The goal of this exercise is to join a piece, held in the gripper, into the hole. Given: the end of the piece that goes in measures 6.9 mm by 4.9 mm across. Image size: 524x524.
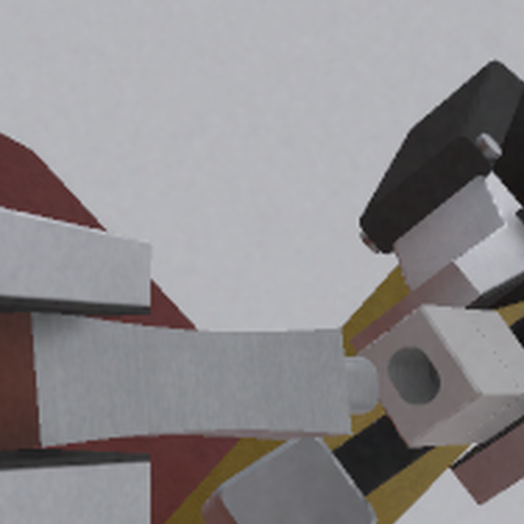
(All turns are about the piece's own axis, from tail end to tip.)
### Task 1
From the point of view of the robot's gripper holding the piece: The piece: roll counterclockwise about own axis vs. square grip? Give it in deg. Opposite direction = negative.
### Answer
6
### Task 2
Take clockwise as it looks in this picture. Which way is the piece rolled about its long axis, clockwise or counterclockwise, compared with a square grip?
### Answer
Counterclockwise
